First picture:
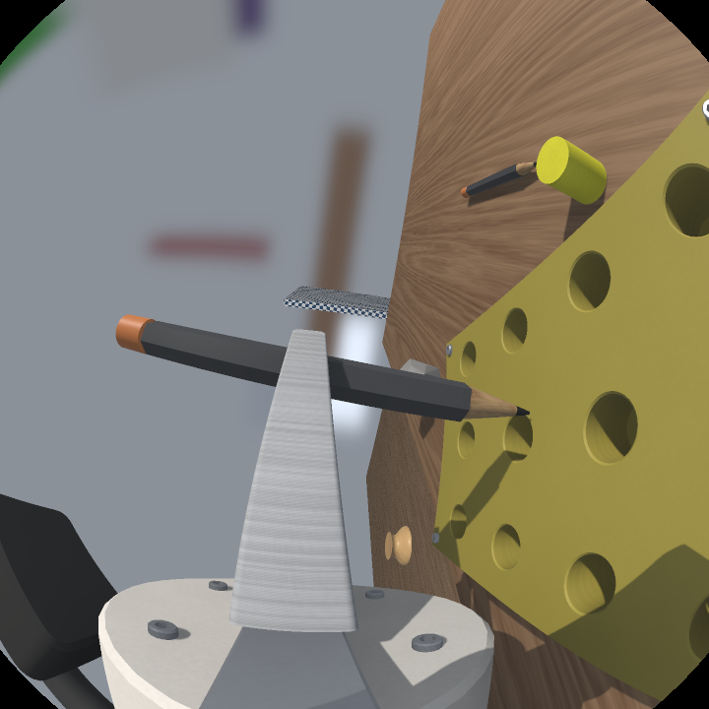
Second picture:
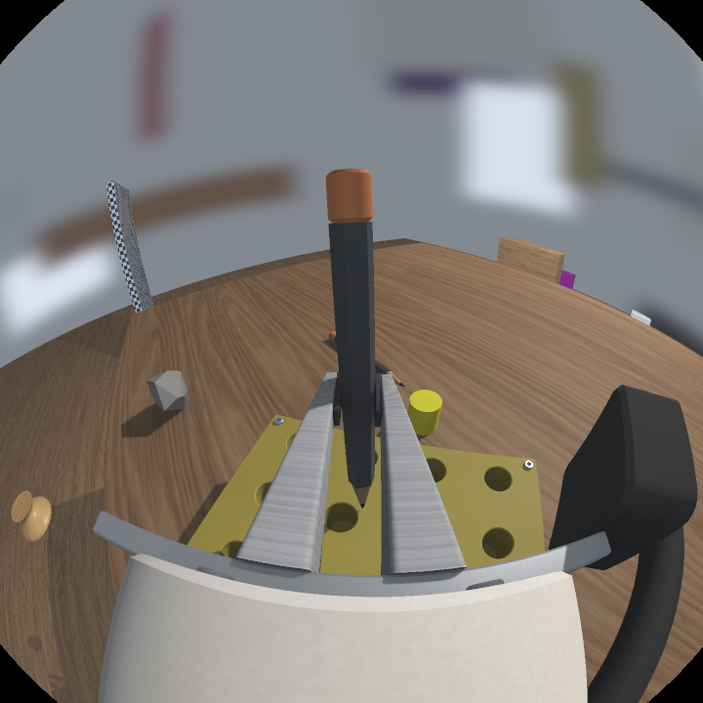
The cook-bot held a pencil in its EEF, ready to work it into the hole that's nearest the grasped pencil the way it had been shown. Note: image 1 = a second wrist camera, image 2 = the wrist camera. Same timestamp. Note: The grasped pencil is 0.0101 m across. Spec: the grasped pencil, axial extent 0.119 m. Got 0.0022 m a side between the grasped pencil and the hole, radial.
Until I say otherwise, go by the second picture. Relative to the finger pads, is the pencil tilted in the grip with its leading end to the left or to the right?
Right
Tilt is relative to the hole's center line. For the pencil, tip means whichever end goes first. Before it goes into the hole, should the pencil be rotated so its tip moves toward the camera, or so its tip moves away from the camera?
It should be rotated so its tip moves away from the camera.
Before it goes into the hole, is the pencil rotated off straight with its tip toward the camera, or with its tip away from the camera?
It's rotated with its tip toward the camera.
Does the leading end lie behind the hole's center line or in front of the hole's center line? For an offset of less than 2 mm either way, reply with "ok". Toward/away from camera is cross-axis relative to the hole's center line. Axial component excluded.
Behind
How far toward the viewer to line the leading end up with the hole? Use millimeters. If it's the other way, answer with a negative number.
3
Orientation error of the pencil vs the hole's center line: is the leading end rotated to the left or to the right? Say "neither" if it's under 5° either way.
neither
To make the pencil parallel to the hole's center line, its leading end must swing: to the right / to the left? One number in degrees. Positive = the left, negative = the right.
0
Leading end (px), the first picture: [528, 413]
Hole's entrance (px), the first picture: [516, 437]
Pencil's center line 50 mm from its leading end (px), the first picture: [350, 381]
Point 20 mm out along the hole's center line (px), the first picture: [459, 436]
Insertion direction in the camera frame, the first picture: [0.99, 0.13, 0.07]
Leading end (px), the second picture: [362, 507]
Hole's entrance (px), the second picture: [340, 517]
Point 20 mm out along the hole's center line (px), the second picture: [336, 495]
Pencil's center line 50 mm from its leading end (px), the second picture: [359, 422]
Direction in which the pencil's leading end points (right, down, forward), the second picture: [0.04, 0.88, 0.47]
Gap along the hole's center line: 2 mm
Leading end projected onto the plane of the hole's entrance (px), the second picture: [362, 509]
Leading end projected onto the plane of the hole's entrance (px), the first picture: [533, 413]
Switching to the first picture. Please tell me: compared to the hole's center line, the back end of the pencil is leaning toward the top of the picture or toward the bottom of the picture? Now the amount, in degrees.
Up, 4°
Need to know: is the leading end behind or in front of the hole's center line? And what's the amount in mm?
In front, 7 mm
